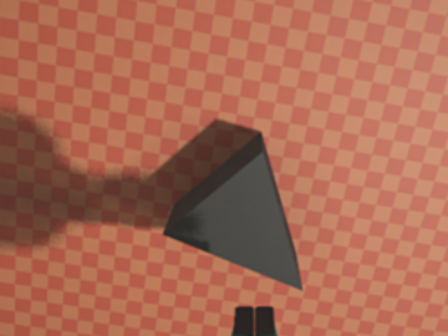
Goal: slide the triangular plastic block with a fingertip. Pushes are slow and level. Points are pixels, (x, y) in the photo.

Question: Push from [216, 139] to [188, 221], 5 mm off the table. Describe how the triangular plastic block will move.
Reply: It slides, and turns counterclockwise by about 20° (seen from above).
